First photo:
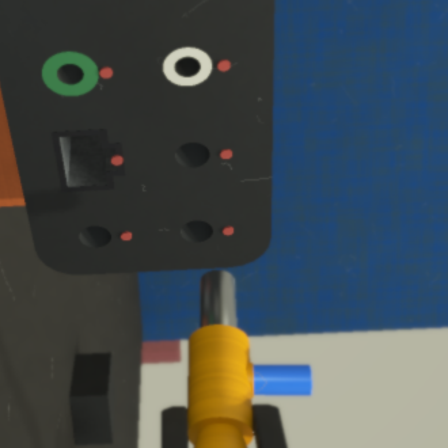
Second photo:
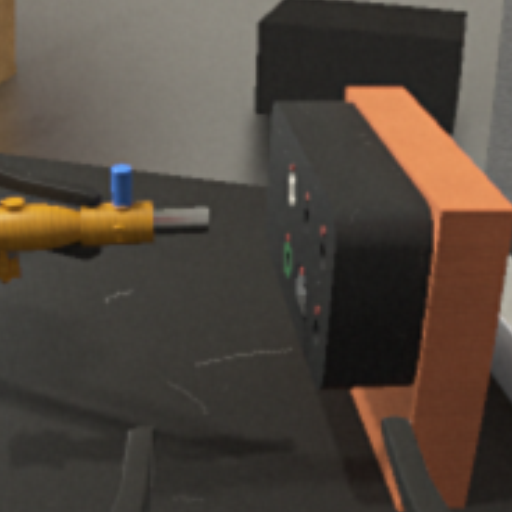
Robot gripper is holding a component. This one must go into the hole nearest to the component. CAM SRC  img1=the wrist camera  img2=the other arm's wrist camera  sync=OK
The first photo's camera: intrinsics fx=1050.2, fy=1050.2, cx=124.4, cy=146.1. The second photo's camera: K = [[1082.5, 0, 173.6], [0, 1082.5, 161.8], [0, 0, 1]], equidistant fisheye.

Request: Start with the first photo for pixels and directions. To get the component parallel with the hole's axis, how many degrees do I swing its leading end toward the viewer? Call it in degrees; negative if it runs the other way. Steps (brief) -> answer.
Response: If it were straight, the component would be seen about 50° from end-on
It's seen about 50° from end-on
Its tail end leans 50 - 50 = 0°
=> 0
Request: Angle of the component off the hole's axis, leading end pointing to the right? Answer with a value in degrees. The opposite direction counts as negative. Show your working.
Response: Leading end at (217, 280)
20 mm back along its center line: (219, 387)
If it were straight, that would be at (225, 387)
The difference has a component of 6.0 px to the left
At about 6.92 px/mm, that's 6.0 / 6.92 = 0.9 mm
Its tail end leans asin(0.9 / 20) = 3° that way, so its leading end points to the right
=> 3
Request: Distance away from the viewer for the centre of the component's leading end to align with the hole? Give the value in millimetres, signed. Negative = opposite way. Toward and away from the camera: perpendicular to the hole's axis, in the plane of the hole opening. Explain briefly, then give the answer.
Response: The first photo: leading end at (217, 280), hole at (192, 155)
The second photo: leading end at (208, 220), hole at (306, 220)
Let g be the gap along the axis, d the offset away from the first photo's camera, and s the offset to the right in the first photo
s ≈ 2.7 mm
In the first photo it looks 20.2 mm out along the axis: 0.69 g + 0.73 d - 0.01 s = 20.2
In the second photo it looks 21.7 mm out along the axis: 0.98 g - 0.18 d - 0.07 s = 21.7
Solving: g = 23.4 mm, d = 5.6 mm
=> -5.6
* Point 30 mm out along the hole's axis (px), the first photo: (200, 291)
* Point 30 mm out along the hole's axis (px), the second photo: (175, 221)
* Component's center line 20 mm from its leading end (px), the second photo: (117, 224)
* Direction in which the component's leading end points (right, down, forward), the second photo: [1.00, -0.04, 0.05]
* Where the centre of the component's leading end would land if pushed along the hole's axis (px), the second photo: (311, 219)
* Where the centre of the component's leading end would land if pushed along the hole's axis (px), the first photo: (209, 178)
